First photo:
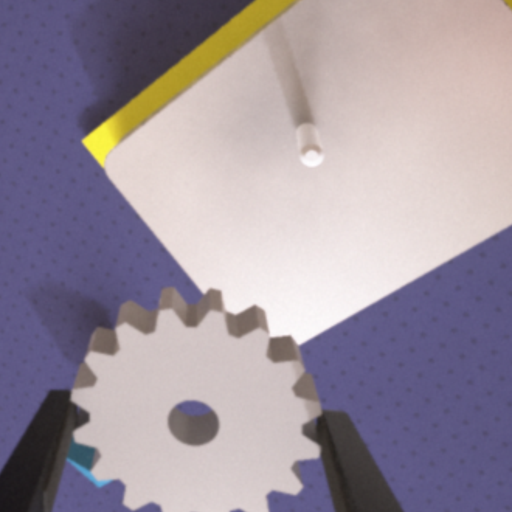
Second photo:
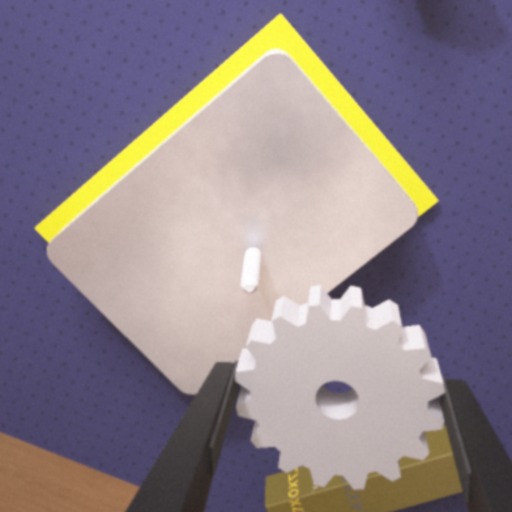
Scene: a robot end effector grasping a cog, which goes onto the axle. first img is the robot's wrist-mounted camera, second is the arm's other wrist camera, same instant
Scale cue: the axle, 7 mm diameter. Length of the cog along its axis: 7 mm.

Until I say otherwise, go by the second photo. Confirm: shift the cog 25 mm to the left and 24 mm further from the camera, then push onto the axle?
No. Swing the cog's rear end 7° to the right, pivoting on its leading end. Then make that move, and push it straight on.
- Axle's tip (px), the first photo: (311, 156)
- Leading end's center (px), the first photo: (193, 394)
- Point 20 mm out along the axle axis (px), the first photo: (316, 179)
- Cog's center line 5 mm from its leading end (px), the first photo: (193, 413)
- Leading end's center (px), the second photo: (337, 375)
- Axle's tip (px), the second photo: (249, 287)
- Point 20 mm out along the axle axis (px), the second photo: (246, 318)
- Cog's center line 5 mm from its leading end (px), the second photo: (337, 391)
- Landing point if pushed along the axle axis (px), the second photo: (313, 229)
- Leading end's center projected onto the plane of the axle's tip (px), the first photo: (226, 222)
